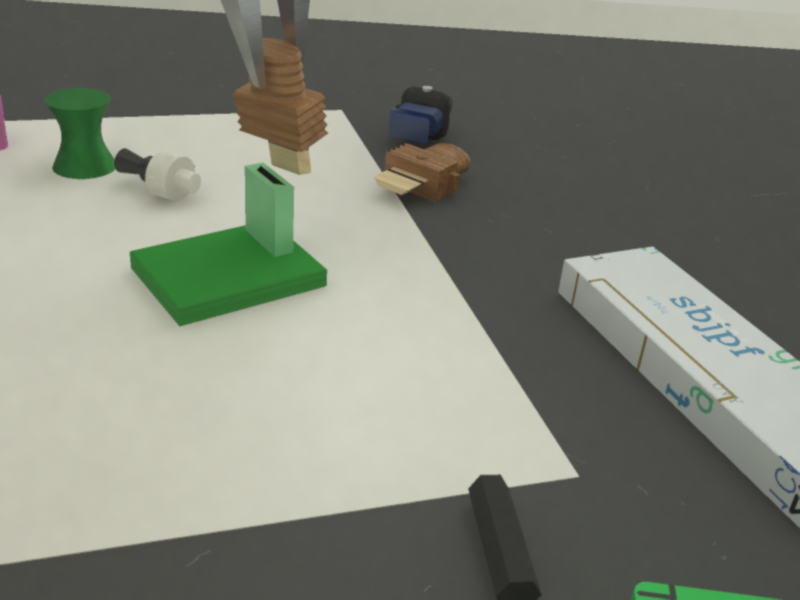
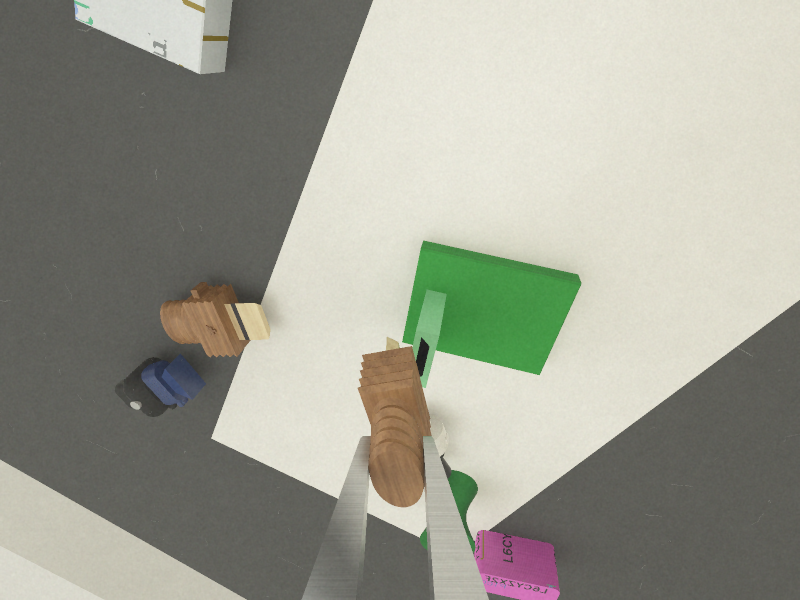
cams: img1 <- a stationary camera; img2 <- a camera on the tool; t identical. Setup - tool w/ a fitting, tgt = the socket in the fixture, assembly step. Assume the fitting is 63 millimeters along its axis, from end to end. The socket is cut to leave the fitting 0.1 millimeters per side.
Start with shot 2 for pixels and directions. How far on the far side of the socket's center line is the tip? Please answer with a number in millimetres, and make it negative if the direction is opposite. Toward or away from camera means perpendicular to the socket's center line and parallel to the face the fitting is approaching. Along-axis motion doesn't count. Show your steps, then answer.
Shot 2: tip at [397, 357], socket at [421, 360]
Shot 1: tip at [288, 168], socket at [269, 176]
Let g be the gap along the axis, d the offset away from shot 2's camera, and s the offset to the right in shot 2
s ≈ -10.4 mm
In shot 2 it looks 1.1 mm out along the axis: 0.65 g + 0.76 d + 0.03 s = 1.1
In shot 1 it looks 3.9 mm out along the axis: 0.91 g + 0.37 d - 0.18 s = 3.9
Solving: g = 2.3 mm, d = -0.1 mm
Answer: -0.1

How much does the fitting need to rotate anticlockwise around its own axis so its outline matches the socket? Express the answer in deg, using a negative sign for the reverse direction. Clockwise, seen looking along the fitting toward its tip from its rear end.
-21

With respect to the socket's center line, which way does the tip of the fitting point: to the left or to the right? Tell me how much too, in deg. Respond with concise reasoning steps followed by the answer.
Tip at [397, 357]
50 mm back along its center line: [397, 448]
If it were straight, that would be at [370, 449]
The difference has a component of 25.5 px to the right
At about 2.92 px/mm, that's 25.5 / 2.92 = 8.7 mm
Its rear end leans asin(8.7 / 50) = 10° that way, so its tip points to the left
Answer: 10 degrees left

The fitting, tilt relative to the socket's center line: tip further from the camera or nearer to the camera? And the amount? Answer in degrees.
4 degrees further
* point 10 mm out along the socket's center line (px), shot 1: [269, 156]
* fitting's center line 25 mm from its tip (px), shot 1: [282, 122]
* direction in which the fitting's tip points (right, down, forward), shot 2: [0.00, -0.50, 0.87]
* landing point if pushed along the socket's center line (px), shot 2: [398, 354]
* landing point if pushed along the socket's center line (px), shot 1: [288, 172]
